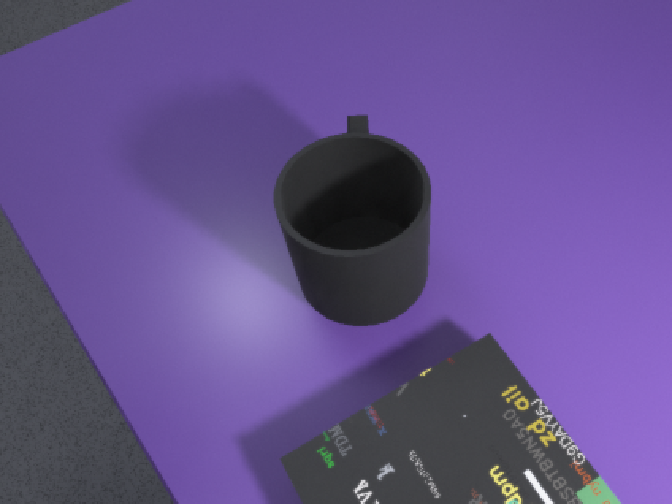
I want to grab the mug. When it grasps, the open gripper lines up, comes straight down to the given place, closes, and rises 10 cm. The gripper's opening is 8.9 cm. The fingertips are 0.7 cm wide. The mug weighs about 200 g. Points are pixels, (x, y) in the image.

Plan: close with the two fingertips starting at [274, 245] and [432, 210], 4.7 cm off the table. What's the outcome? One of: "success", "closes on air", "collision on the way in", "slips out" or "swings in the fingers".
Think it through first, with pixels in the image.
Way in: clear.
The fingers overlap it by 2.9 cm from their tips.
Width at the pads: 8.0 cm
Once gripped, the pads press on it head-on.
Weight: about 200 g
Center of mass: [359, 231], 0.8 cm horizontally from the middle of where it's gripped
The pads can hold that.
Answer: success
